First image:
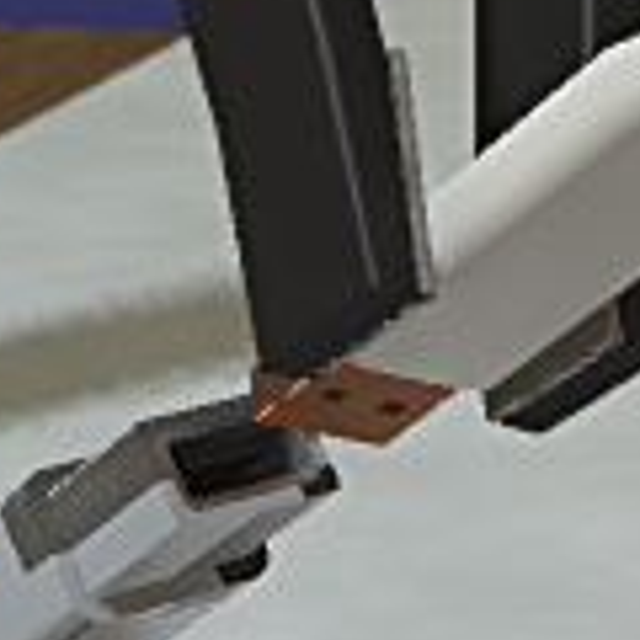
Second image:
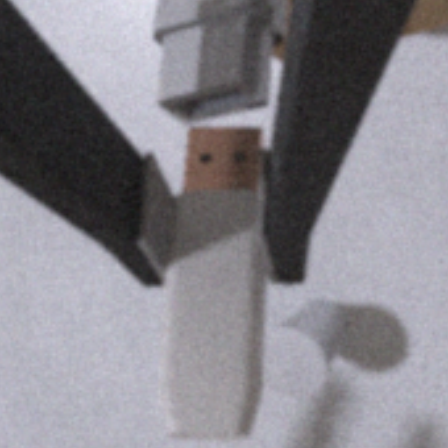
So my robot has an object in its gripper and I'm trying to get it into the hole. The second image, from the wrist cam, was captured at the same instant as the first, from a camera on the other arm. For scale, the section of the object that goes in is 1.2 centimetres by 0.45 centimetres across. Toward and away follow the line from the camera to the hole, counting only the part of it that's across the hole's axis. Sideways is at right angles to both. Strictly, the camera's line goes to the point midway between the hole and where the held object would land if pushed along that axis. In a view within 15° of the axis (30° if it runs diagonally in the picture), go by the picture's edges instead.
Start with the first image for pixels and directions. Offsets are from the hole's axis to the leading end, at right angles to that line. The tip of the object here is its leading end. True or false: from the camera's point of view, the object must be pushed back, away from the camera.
False
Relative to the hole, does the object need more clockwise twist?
No.
